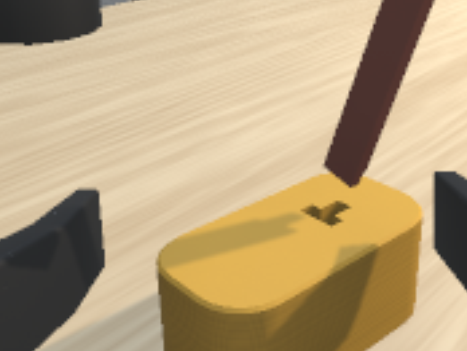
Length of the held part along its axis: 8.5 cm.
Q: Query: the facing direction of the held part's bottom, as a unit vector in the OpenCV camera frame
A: [-0.25, 0.83, 0.50]
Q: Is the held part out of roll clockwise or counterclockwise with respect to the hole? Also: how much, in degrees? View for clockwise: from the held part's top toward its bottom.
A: Can't tell exactly from this view: probably between 19 deg clockwise and 14 deg counterclockwise. I'd look again from closer, or from another side.
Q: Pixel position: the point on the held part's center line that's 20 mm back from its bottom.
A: [377, 97]
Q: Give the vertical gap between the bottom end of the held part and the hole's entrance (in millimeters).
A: 9.8 mm
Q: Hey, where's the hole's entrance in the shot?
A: [330, 210]
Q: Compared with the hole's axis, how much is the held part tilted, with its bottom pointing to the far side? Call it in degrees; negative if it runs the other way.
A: 7
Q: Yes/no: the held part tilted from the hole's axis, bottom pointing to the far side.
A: yes
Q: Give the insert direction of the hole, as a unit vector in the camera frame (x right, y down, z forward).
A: [0.01, 0.92, 0.39]
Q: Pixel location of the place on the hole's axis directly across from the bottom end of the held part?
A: [331, 172]
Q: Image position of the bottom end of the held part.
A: [348, 173]
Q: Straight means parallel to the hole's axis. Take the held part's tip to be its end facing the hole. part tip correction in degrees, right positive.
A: 16
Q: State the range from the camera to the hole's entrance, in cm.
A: 16.0 cm
